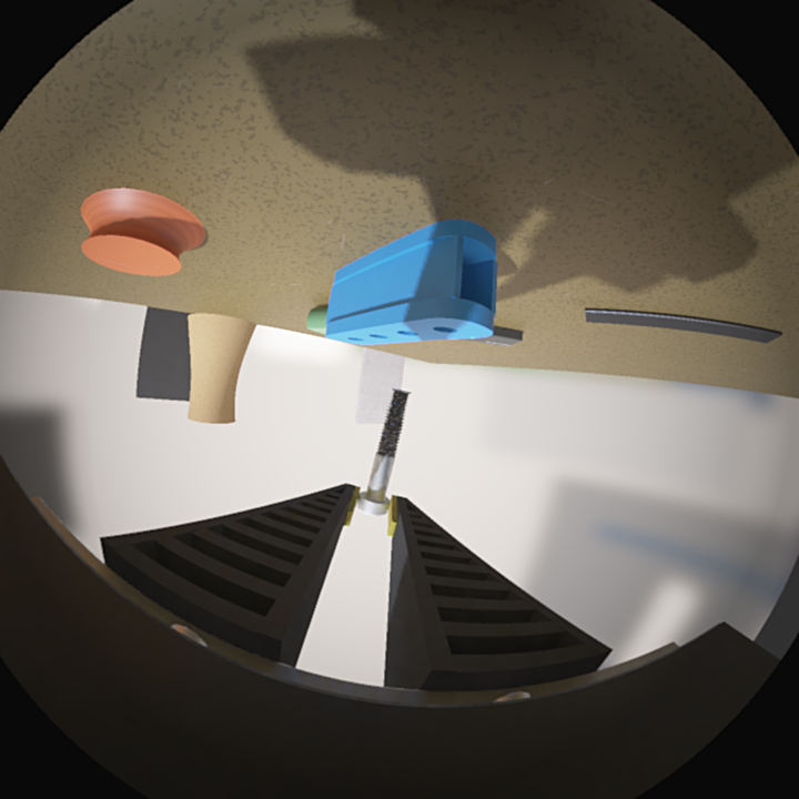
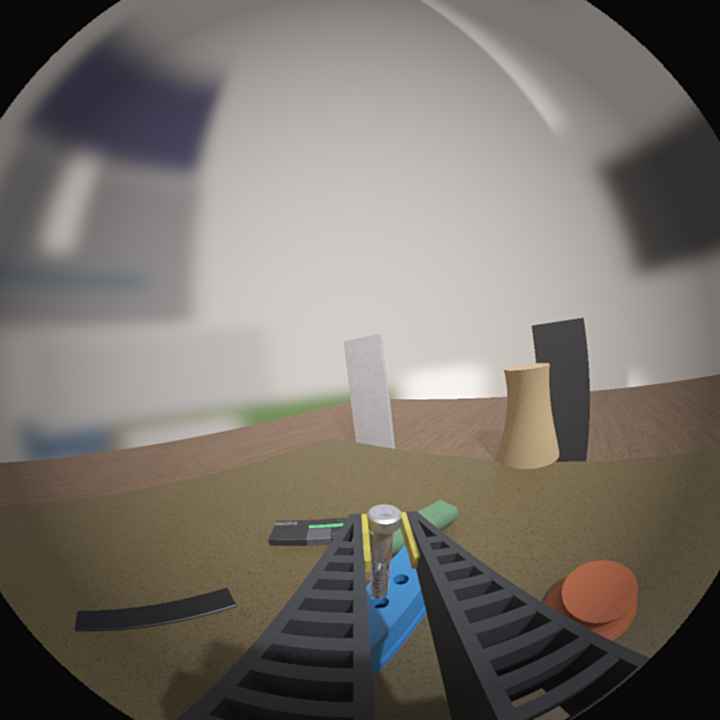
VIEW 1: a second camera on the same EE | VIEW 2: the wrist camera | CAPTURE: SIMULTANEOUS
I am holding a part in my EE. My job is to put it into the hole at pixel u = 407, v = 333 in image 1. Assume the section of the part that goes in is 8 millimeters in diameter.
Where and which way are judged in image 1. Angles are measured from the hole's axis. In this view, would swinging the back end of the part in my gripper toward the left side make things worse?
Yes
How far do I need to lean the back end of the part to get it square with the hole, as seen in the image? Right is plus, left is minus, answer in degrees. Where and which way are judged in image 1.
7°
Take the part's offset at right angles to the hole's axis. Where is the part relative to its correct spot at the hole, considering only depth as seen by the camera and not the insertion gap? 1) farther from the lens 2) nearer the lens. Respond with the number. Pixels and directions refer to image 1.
2
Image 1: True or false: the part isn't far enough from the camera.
True
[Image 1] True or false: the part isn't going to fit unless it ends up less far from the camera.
False
